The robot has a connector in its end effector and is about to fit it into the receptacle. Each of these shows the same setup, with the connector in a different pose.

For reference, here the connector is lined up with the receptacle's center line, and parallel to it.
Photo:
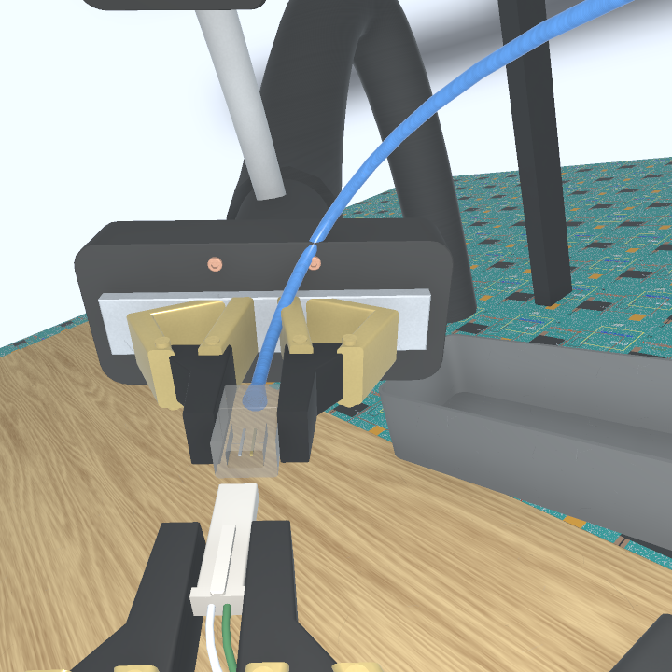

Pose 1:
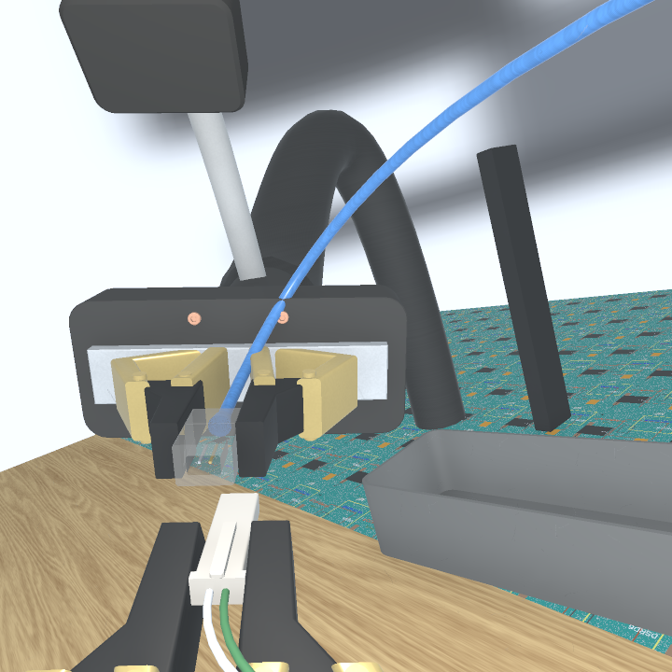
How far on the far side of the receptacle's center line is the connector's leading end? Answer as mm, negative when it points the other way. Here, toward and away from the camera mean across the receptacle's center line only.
-5.4
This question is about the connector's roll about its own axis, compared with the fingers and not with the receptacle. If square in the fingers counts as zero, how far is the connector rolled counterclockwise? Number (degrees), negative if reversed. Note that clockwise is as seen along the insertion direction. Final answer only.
0
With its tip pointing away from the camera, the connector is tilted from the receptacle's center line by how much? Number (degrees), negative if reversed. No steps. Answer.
0
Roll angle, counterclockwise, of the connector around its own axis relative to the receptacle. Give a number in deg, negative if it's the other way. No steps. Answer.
0
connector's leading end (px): (240, 502)
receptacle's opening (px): (203, 465)
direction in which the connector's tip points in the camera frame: [-0.02, -0.28, 0.96]

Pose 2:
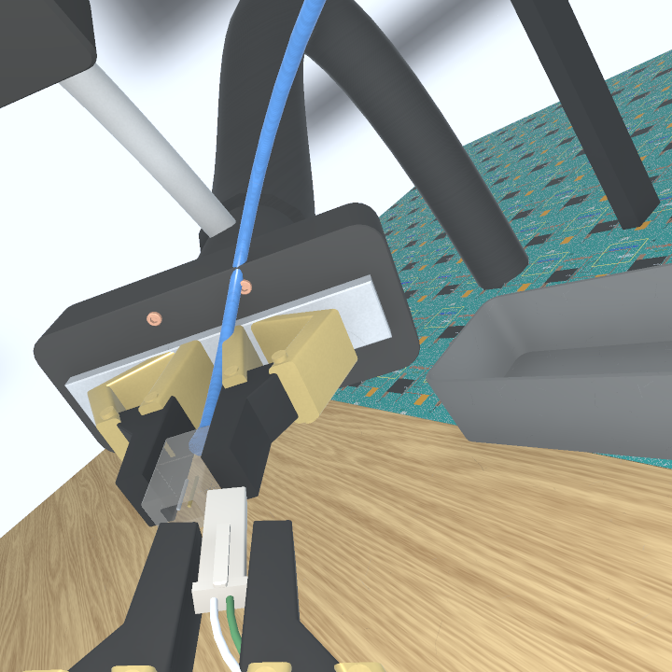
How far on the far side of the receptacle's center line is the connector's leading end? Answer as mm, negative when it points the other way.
-9.3
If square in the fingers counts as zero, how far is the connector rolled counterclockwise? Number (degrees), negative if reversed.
0
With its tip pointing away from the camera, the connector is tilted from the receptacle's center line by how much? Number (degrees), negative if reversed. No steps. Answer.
8
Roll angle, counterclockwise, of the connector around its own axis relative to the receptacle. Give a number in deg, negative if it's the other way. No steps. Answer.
-20
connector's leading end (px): (227, 496)
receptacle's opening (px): (182, 512)
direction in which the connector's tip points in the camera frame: [-0.14, -0.40, 0.90]

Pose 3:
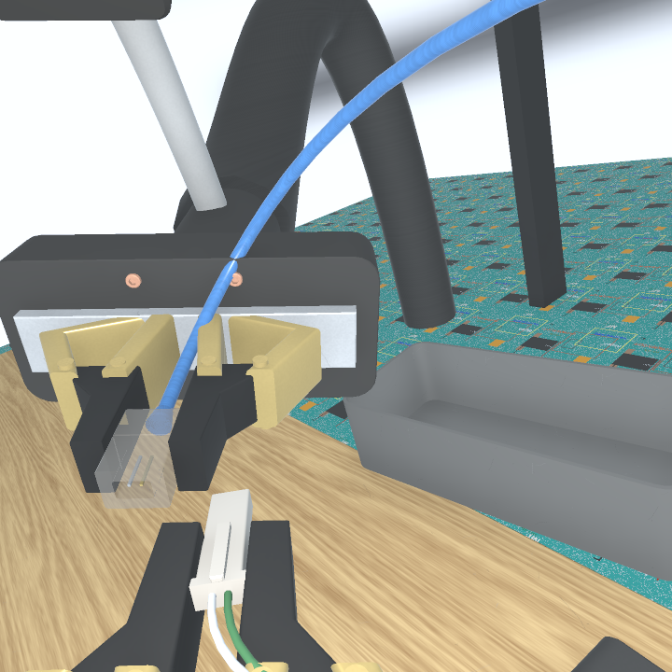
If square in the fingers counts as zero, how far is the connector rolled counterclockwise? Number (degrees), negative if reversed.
6
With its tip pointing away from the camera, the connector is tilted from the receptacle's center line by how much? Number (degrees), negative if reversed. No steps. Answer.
12
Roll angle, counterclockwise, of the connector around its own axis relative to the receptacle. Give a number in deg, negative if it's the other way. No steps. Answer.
6
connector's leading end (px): (232, 500)
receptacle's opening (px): (133, 490)
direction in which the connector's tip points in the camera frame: [-0.10, -0.33, 0.94]

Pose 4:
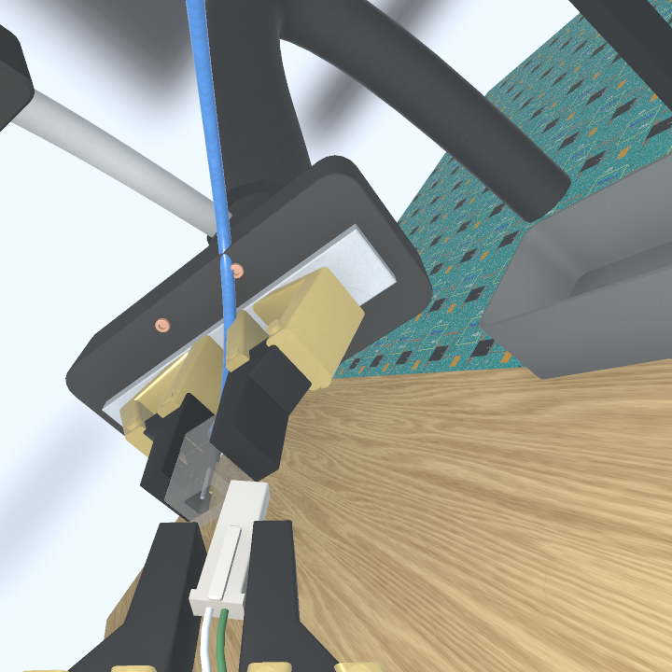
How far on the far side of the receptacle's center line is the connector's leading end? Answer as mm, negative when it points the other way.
-8.0
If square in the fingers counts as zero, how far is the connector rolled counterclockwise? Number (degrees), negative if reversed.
0
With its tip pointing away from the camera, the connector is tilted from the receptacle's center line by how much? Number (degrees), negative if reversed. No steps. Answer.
-6
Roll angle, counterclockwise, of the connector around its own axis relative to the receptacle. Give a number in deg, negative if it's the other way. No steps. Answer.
-36
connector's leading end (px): (250, 487)
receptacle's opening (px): (205, 500)
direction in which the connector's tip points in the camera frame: [0.10, -0.58, 0.81]

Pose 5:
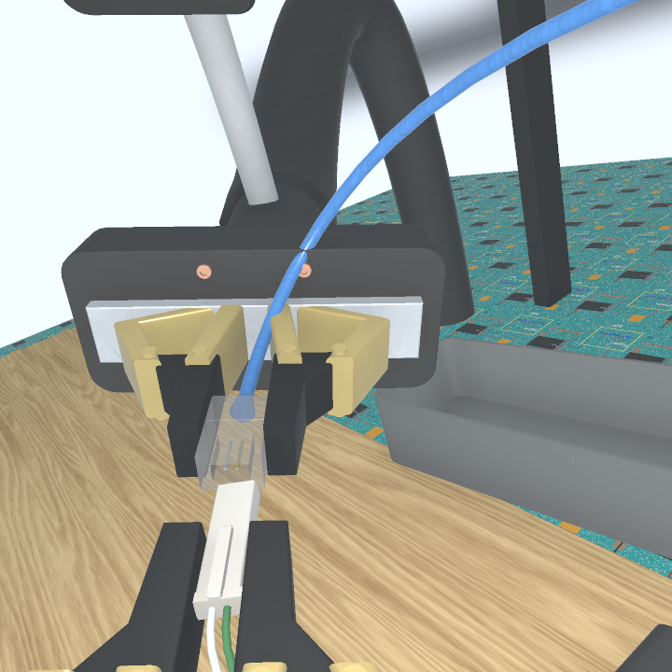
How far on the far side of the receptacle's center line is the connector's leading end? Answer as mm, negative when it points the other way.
-2.5
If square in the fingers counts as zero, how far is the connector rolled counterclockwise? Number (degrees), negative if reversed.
10
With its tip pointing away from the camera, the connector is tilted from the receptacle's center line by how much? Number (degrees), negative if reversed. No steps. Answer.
-3
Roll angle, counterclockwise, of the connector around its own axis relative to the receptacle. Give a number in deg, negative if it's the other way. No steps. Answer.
10
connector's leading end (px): (239, 489)
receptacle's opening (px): (230, 473)
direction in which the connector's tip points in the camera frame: [-0.02, -0.55, 0.84]

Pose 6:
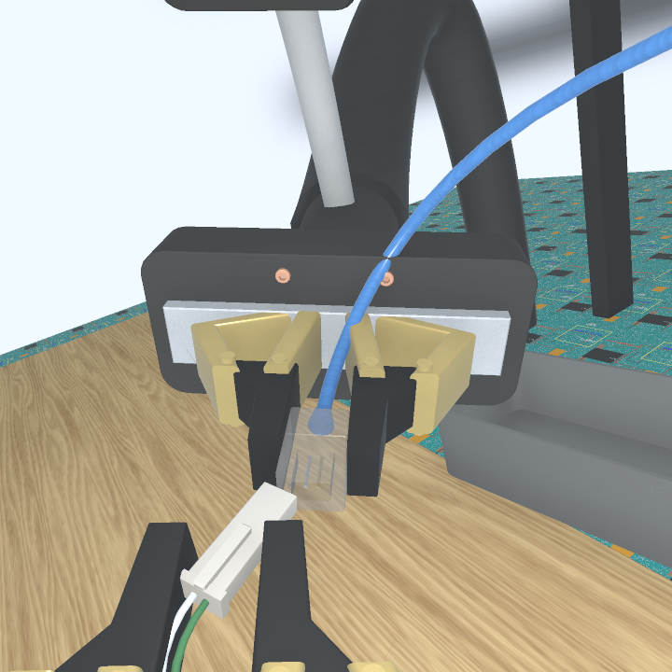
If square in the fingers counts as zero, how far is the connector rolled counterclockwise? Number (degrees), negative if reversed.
-2
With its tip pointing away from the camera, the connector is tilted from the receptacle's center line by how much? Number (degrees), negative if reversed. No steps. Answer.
-4
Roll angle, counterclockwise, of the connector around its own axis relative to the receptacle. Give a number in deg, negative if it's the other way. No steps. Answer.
-2
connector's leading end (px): (280, 496)
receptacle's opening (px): (310, 491)
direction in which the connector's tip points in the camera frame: [0.46, -0.46, 0.76]

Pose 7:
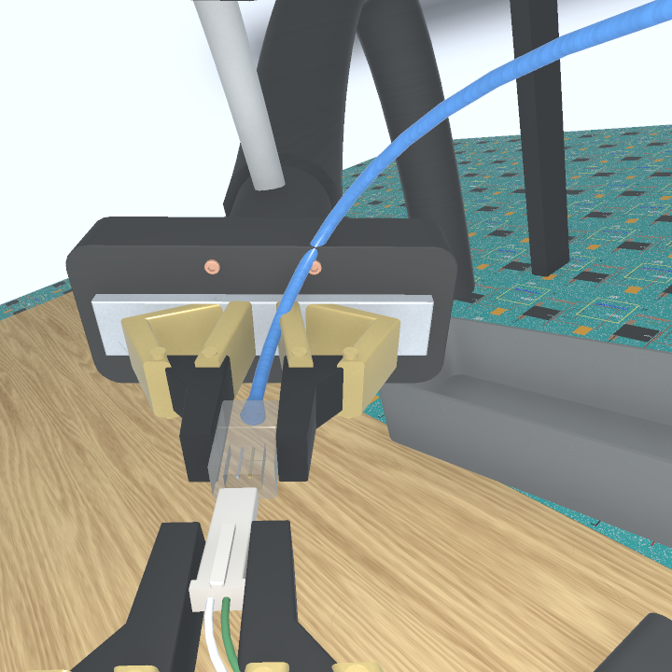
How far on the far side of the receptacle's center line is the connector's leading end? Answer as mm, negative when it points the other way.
-2.2
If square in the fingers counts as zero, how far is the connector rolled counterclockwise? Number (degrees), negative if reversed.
0
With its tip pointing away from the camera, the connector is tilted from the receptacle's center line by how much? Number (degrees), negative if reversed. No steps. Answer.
11
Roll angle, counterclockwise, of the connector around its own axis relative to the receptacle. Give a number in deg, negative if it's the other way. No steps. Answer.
1
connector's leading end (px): (239, 496)
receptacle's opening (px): (242, 482)
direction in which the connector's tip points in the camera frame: [-0.03, -0.41, 0.91]
